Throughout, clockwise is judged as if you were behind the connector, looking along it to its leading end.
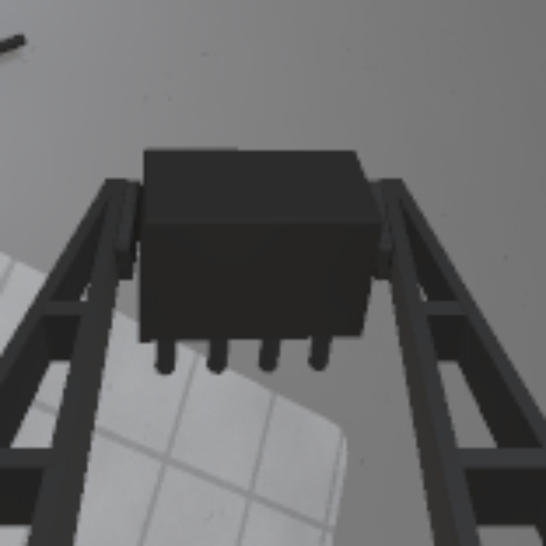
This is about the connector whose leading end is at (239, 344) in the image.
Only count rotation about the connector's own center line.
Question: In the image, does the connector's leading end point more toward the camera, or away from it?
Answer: Away
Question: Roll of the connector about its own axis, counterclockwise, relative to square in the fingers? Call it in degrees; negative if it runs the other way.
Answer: 6.8
